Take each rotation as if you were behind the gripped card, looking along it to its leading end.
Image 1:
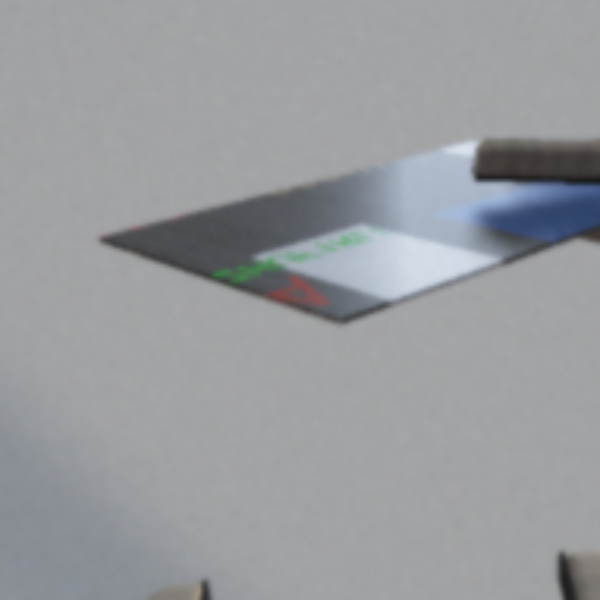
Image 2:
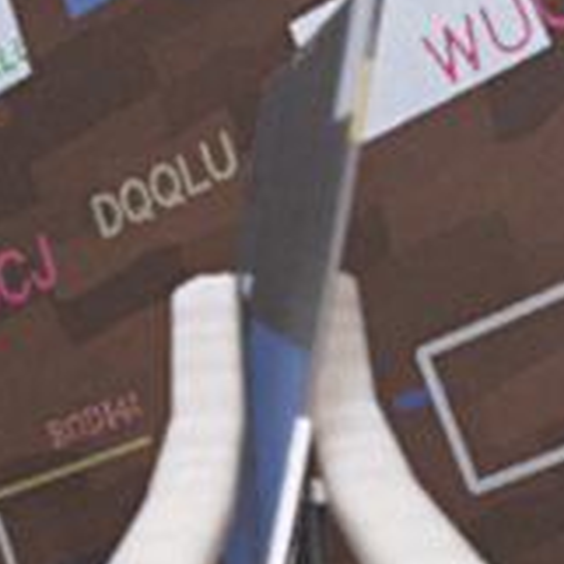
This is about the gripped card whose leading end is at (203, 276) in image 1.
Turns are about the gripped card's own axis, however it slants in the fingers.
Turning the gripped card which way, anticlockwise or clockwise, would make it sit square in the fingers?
Anticlockwise

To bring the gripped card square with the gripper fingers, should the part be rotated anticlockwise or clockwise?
Anticlockwise
